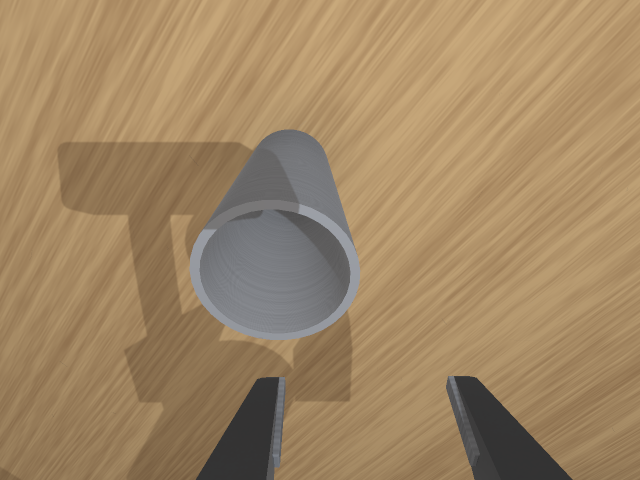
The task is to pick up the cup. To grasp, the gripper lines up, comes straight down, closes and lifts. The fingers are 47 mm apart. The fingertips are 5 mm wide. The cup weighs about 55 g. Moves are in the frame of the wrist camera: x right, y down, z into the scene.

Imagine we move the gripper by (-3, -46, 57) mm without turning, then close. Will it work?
Yes
